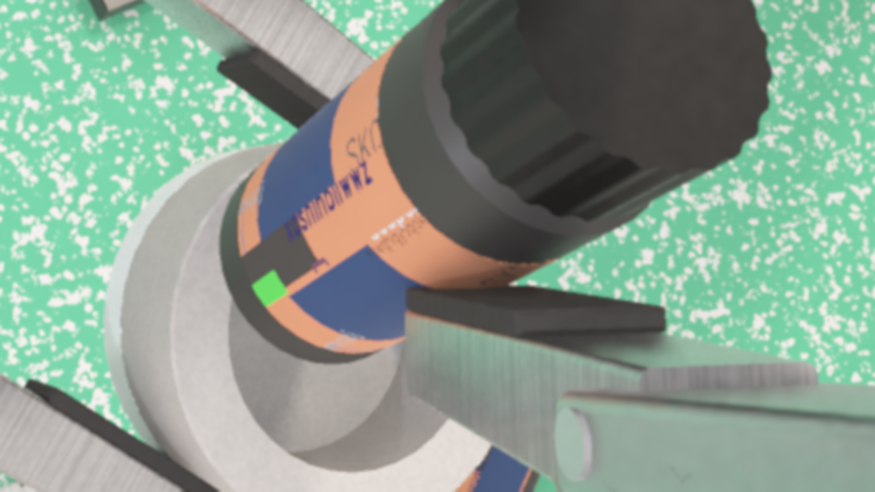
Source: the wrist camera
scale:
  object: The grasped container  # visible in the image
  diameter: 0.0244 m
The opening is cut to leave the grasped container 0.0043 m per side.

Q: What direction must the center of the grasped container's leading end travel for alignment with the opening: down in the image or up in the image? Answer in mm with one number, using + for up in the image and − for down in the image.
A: -8

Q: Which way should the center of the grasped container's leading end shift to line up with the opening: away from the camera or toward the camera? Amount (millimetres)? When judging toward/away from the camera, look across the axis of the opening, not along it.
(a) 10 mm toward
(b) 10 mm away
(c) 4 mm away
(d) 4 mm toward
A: b

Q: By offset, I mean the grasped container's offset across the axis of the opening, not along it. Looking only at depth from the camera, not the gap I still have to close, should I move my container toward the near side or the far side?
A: Toward the far side.

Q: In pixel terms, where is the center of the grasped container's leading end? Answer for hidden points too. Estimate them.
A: (313, 260)

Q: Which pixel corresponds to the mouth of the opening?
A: (355, 330)

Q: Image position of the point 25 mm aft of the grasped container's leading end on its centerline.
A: (412, 192)

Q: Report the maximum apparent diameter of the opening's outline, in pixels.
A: 279

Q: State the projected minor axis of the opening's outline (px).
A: 245

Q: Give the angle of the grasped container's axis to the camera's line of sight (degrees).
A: 28

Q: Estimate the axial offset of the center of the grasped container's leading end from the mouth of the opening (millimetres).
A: 8

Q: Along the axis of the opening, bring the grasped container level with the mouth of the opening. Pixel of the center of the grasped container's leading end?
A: (285, 259)
